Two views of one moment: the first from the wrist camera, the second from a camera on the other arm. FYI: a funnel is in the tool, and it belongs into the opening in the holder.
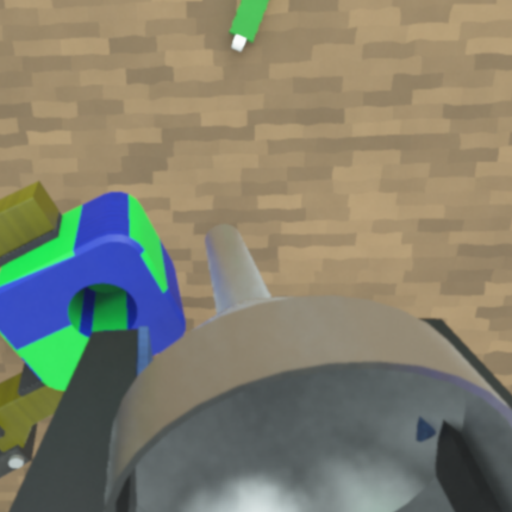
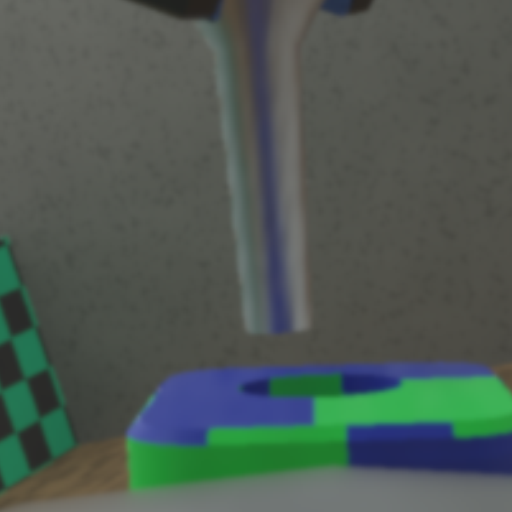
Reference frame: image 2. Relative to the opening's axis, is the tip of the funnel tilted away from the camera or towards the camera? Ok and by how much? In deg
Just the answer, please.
away, 2°

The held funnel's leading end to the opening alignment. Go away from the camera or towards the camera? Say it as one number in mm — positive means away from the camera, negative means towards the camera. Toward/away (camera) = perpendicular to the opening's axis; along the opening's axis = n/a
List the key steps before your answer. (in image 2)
Image 2: tip at (278, 328), opening at (321, 385)
Image 1: tip at (222, 240), opening at (103, 312)
Let g be the gap along the axis, d the offset away from image 2's camera, and s the offset to the right in image 2
s ≈ -4.6 mm
In image 2 it looks 7.3 mm out along the axis: 0.99 g + 0.14 d = 7.3
In image 1 it looks 26.3 mm across the axis (right is positive): 0.83 d + 0.56 s = 26.3
Solving: g = 2.5 mm, d = 34.8 mm
Answer: -34.8

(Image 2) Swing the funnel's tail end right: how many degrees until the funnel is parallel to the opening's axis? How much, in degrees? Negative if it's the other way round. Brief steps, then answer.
Tip at (278, 328)
30 mm back along its center line: (259, 81)
If it were straight, that would be at (268, 81)
The difference has a component of 9.1 px left
At about 8.27 px/mm, that's 9.1 / 8.27 = 1.1 mm
Its tail end leans asin(1.1 / 30) = 2° that way, so its tip points right
Answer: 2
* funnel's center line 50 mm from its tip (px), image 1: (272, 392)
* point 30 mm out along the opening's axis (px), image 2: (311, 87)
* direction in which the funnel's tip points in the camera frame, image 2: [0.06, 0.96, 0.26]
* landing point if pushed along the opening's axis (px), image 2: (279, 347)
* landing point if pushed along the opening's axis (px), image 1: (220, 236)

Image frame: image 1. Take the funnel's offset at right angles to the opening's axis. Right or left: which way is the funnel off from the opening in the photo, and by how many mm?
Right, 31.1 mm

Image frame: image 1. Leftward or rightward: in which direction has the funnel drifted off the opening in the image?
Rightward
